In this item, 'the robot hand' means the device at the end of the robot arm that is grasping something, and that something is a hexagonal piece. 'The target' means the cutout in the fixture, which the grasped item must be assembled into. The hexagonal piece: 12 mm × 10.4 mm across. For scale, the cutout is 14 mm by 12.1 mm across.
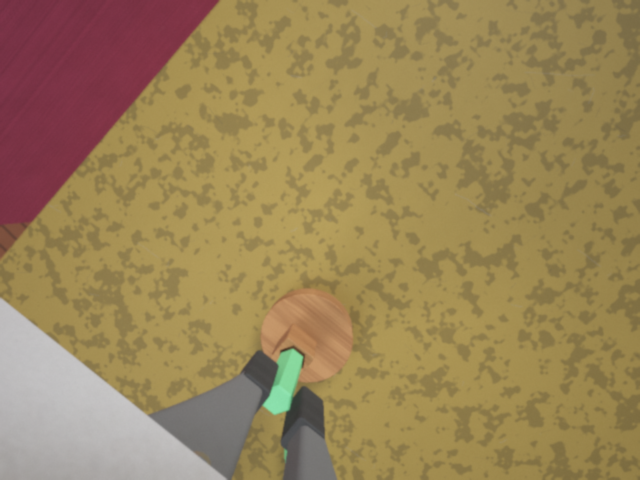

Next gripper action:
It's lined up and straight, so slide it straight in.
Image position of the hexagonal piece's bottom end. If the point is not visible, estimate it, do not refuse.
(291, 360)
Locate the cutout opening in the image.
(291, 359)
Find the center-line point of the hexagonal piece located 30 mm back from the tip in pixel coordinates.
(278, 394)
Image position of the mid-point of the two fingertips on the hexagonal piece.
(283, 386)
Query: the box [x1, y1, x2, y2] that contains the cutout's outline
[278, 345, 305, 372]
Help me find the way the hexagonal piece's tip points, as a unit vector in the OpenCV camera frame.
[0.08, -0.09, 0.99]
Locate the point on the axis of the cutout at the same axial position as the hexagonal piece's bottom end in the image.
(291, 360)
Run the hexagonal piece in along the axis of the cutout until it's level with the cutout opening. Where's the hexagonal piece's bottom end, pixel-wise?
(291, 358)
